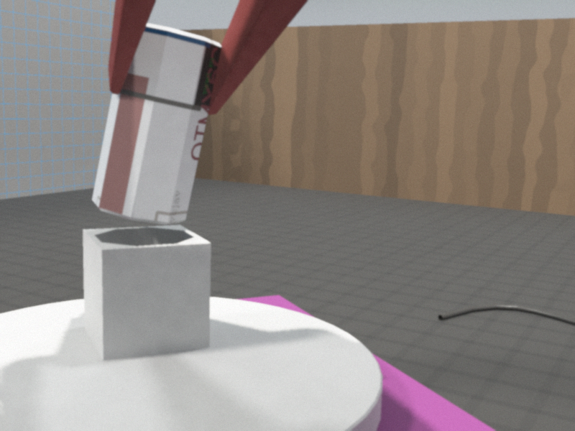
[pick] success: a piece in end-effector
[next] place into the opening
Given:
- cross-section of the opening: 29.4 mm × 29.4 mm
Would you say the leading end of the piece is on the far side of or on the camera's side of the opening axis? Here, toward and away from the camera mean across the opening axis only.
far side
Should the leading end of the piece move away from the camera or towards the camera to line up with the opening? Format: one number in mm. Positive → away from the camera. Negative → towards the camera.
-4
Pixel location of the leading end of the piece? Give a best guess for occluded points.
(138, 212)
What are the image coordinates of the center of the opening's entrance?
(144, 236)
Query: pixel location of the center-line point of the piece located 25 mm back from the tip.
(153, 136)
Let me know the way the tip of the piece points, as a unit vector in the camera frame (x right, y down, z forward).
[-0.22, 0.96, 0.14]
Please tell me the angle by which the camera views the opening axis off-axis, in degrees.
79
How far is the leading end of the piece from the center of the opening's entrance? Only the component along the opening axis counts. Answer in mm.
7 mm
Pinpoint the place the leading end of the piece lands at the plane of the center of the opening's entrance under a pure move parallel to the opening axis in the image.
(138, 234)
